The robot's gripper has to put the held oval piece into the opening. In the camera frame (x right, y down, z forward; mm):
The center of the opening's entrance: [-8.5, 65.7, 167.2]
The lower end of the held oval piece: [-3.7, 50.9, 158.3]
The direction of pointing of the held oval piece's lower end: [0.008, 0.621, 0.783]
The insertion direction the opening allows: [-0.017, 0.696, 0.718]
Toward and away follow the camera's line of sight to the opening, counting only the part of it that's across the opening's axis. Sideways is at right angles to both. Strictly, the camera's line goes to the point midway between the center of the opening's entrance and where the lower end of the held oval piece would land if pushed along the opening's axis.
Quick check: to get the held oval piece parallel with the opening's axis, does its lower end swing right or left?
left

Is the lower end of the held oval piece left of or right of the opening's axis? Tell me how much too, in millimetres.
5 mm right

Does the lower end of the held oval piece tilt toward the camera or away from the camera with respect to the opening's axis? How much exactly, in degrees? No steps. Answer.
5.6° away

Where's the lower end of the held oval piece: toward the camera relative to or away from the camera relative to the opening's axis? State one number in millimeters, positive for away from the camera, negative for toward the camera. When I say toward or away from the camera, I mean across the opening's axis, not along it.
4
